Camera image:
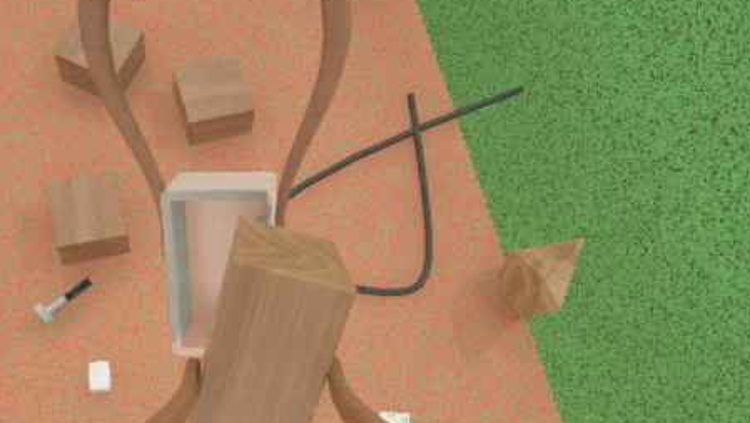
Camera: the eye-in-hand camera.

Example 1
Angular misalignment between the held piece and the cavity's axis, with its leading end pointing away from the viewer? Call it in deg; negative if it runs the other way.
4.4

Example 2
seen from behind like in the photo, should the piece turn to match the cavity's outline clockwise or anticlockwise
anticlockwise

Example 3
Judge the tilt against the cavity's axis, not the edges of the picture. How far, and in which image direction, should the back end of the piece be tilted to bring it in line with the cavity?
2.6° to the left

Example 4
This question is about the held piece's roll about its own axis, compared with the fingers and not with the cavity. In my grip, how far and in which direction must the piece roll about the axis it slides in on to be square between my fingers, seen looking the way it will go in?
16.3° counterclockwise
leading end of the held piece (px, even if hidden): x=263, y=308
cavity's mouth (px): x=219, y=278
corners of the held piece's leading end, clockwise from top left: x=240, y=218, x=331, y=242, x=283, y=390, x=200, y=369
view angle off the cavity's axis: 20.8 degrees
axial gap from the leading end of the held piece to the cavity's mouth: 21.2 mm
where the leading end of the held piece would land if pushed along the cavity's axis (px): x=266, y=287
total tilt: 5.2 degrees
